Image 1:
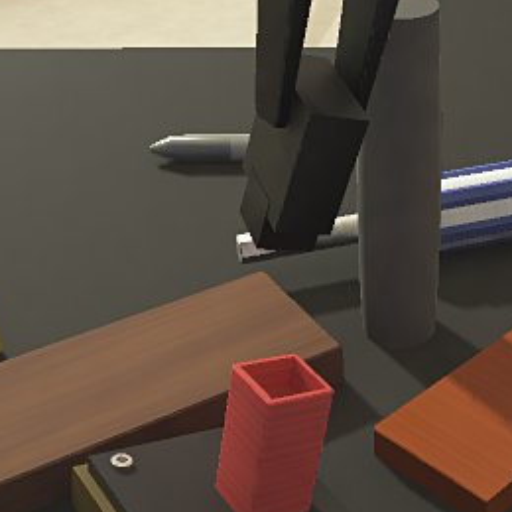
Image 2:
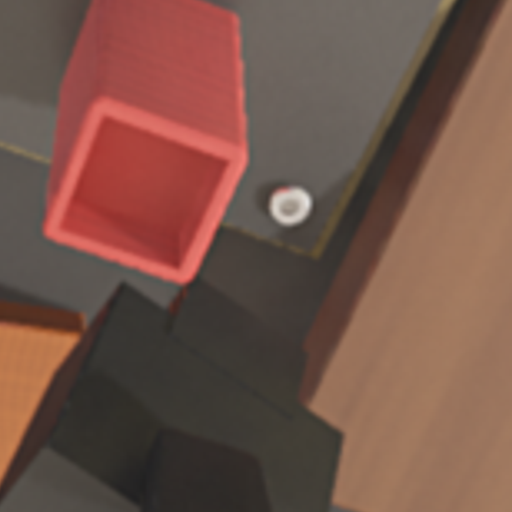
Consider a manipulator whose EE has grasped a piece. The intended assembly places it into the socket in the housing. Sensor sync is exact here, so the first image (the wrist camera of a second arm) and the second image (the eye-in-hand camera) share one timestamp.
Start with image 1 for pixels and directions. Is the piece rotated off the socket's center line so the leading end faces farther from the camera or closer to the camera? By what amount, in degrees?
Farther, 9 degrees
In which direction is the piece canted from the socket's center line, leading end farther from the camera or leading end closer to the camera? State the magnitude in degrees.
Farther, 9 degrees
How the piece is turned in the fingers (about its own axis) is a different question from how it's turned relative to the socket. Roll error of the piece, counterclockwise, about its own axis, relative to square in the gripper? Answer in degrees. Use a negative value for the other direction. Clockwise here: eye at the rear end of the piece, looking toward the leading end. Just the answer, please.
-12
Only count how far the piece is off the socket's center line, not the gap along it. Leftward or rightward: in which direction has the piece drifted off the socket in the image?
Leftward
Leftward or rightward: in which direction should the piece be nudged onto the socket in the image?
Rightward
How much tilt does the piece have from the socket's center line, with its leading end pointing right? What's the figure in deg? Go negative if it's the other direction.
-7
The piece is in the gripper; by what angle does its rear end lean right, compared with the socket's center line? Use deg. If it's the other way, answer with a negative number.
7
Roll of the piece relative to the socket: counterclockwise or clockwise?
Clockwise
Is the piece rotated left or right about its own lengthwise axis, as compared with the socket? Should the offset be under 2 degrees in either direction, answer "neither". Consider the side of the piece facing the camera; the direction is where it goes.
Left
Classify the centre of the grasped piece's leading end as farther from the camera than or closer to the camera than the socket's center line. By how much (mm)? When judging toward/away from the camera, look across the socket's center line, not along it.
Farther, 2 mm
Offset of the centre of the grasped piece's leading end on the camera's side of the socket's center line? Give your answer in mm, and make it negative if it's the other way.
-2
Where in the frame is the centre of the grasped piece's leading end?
(275, 233)
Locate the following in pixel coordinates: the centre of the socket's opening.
(283, 377)
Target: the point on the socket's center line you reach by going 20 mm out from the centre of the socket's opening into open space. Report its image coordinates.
(298, 290)
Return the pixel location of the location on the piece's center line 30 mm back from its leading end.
(318, 89)
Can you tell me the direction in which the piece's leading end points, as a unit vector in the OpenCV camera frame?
[-0.32, 0.70, 0.63]
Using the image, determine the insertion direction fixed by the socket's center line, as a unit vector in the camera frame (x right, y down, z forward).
[-0.21, 0.82, 0.53]
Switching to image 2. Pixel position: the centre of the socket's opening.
(142, 195)
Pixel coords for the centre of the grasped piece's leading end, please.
(213, 358)
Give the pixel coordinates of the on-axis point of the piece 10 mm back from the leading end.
(191, 421)
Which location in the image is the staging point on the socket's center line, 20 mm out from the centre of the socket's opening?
(138, 306)
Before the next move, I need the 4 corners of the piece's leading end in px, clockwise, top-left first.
(196, 273), (305, 350), (229, 437), (124, 365)
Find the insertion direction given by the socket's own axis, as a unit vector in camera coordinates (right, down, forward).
[0.02, -0.67, 0.74]
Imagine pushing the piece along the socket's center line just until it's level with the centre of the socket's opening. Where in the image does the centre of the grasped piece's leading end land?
(208, 183)
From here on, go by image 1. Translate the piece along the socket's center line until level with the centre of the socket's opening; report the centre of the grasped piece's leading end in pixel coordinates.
(255, 366)
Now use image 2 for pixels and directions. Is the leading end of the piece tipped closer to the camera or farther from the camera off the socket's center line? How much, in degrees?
Farther, 4 degrees
